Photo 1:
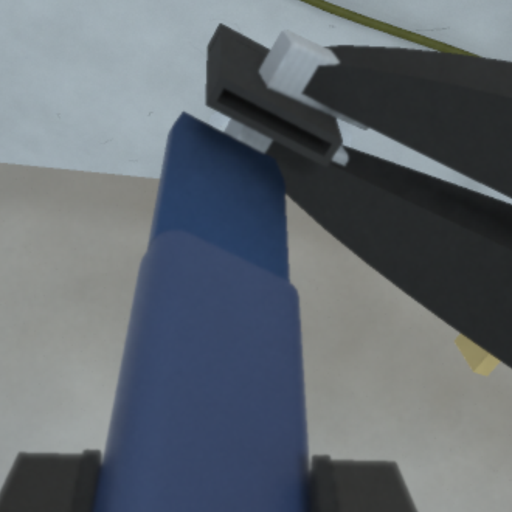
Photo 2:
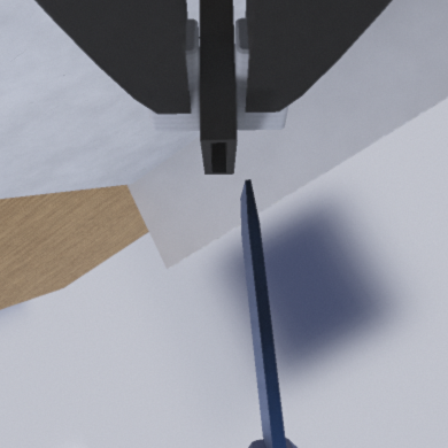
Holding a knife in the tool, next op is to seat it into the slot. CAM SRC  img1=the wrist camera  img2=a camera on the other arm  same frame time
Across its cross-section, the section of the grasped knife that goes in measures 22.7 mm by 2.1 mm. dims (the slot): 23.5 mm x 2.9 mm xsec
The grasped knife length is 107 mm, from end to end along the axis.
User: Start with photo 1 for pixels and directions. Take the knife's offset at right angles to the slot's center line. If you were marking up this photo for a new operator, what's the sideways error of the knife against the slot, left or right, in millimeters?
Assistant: Left, 8.8 mm

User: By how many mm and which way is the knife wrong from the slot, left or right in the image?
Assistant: 8.8 mm left

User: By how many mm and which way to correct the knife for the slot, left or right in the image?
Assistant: 8.8 mm right

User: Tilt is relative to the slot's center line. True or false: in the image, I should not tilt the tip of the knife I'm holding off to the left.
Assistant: False

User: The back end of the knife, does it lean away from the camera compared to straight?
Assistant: Yes
